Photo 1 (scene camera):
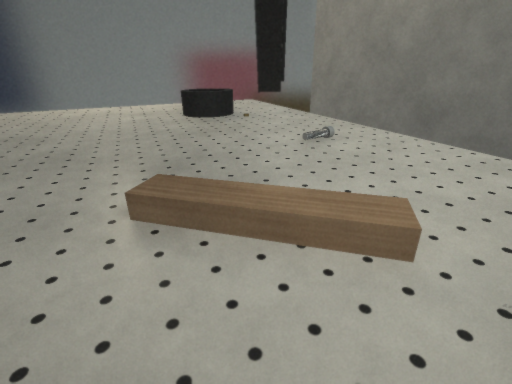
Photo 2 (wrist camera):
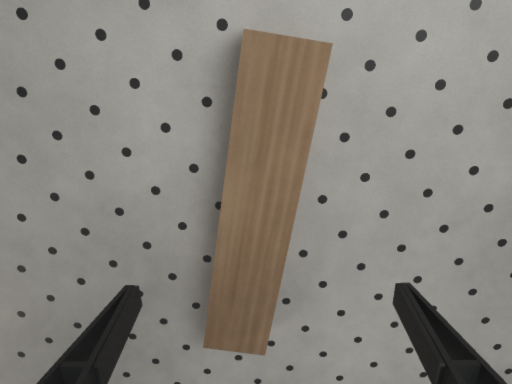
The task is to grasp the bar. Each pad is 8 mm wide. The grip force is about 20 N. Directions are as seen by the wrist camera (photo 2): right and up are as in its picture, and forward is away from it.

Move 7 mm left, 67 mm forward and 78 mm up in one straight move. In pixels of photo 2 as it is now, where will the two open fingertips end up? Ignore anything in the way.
[169, 101] and [328, 98]

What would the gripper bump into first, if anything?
The table
